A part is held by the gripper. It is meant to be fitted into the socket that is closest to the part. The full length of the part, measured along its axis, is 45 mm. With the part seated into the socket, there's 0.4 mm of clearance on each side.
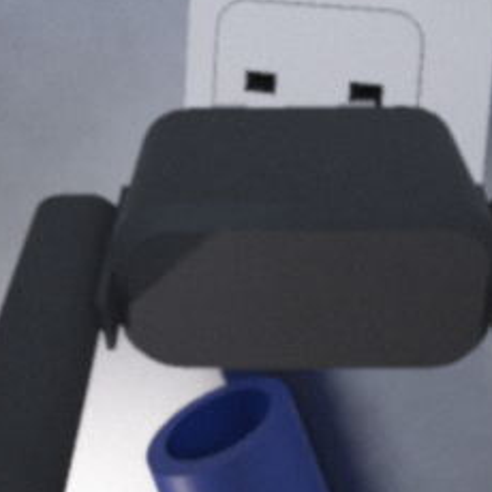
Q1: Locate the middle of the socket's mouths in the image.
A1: (311, 88)
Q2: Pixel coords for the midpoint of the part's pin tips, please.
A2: (291, 111)
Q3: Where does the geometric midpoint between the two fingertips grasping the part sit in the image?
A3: (299, 207)
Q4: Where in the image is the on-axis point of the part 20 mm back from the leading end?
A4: (296, 178)
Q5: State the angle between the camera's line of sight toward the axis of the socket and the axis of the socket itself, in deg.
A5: 16°
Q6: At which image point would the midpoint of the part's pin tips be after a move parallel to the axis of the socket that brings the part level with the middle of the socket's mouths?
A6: (317, 90)
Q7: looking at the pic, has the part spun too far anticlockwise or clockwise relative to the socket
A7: anticlockwise
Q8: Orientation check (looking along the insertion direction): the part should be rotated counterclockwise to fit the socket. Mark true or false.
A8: False
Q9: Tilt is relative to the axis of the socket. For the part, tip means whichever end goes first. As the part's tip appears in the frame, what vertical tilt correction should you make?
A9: Tip tilted down
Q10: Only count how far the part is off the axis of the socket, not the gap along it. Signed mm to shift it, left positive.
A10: 1.2 mm
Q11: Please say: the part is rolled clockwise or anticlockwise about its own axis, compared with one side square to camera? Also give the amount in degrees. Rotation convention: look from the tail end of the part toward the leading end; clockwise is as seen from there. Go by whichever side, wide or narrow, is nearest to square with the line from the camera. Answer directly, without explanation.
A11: Clockwise, 4°
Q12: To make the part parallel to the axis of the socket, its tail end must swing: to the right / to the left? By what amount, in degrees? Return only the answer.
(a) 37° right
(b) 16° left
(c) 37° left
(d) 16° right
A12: b
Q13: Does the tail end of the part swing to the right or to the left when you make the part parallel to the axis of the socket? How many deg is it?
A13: Left, 16°
